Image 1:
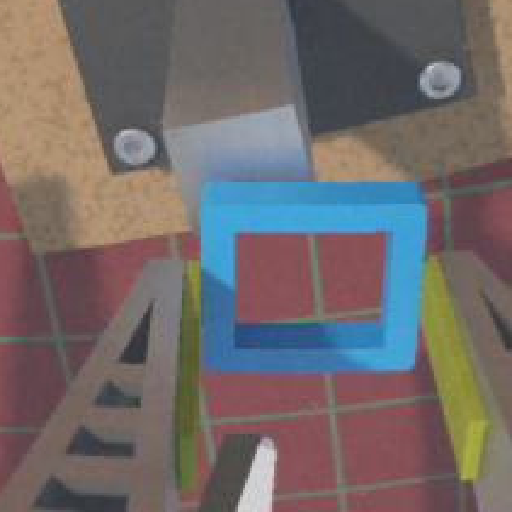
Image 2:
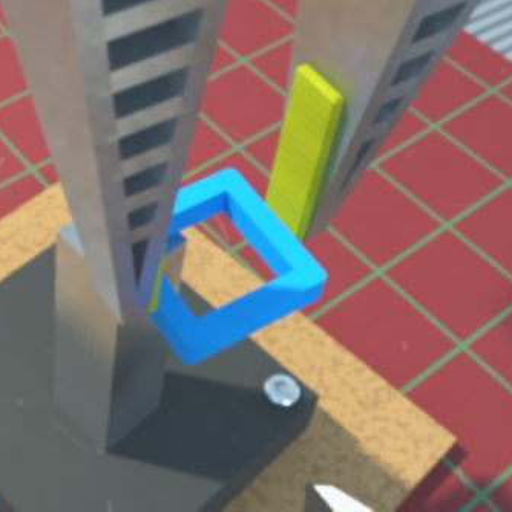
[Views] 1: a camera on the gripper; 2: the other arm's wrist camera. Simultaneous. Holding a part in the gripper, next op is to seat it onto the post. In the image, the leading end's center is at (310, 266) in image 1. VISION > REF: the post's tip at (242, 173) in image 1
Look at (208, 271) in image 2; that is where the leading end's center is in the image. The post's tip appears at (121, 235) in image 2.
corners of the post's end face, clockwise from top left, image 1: (161, 131), (293, 104), (320, 212), (193, 237)
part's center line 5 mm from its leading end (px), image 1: (311, 291)
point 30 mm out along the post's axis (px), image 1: (247, 337)
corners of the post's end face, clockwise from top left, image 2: (56, 231), (122, 185), (187, 238), (120, 289)
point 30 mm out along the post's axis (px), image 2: (134, 96)
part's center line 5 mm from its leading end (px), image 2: (212, 252)
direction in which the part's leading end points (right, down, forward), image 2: [0.02, 0.67, 0.75]
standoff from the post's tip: 0.7 mm
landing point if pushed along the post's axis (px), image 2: (208, 274)
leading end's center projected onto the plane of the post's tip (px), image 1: (310, 263)
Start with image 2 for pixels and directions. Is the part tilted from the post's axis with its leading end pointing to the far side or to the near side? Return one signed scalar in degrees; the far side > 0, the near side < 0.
2
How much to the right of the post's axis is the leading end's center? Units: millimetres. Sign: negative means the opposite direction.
13.8
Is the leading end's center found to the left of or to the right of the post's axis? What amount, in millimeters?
right, 13.8 mm
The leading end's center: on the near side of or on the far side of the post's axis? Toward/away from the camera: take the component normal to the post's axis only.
near side
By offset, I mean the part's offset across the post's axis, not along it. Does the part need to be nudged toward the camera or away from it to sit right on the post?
Away from it
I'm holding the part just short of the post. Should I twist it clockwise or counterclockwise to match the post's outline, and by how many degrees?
Counterclockwise, 13 degrees.
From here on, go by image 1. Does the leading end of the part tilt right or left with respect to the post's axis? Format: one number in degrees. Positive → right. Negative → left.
2
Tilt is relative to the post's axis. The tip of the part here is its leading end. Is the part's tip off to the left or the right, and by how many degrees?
The right, 2°
